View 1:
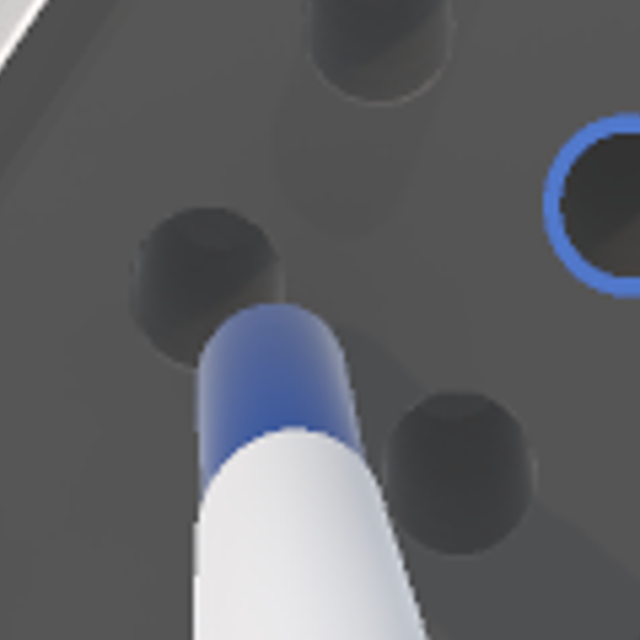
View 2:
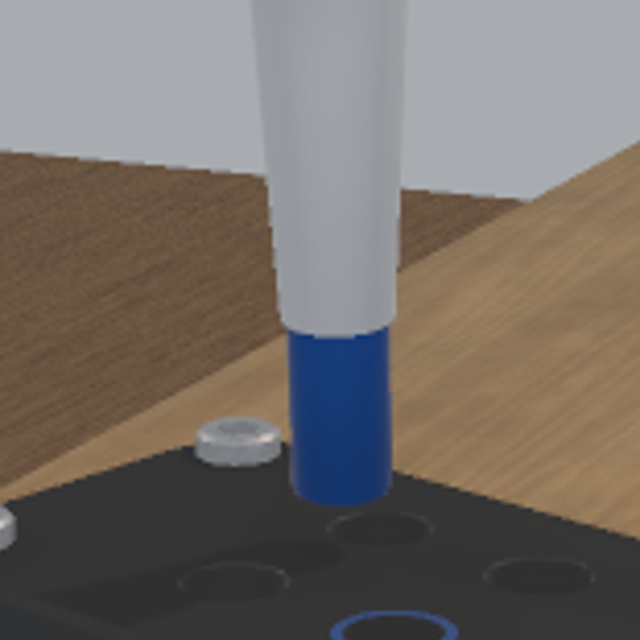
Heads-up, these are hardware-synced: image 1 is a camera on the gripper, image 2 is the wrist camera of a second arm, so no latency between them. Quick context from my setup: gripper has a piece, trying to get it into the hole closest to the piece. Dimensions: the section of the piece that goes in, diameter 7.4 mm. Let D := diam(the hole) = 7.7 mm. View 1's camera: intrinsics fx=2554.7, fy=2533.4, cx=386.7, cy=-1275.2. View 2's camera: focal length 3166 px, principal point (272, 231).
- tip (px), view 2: (342, 485)
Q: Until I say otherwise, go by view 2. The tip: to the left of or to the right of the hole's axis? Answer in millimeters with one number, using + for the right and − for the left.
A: -2.8
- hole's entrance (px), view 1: (206, 288)
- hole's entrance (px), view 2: (381, 528)
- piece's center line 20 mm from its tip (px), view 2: (335, 229)
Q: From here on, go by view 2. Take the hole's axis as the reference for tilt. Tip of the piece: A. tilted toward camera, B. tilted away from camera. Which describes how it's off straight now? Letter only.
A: B
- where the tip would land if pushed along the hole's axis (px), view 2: (343, 542)
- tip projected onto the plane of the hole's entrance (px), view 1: (274, 337)
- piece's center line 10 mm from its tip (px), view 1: (285, 490)
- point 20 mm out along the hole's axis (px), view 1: (174, 505)
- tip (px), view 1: (270, 380)
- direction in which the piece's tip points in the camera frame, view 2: [0.03, 0.94, 0.34]
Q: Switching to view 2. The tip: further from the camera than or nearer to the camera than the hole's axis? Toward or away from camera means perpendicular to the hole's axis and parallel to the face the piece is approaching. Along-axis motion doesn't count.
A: nearer
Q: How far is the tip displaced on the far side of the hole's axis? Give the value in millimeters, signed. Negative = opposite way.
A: -3.1
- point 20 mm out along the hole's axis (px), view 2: (377, 268)
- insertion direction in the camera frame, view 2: [0.02, 0.97, 0.24]
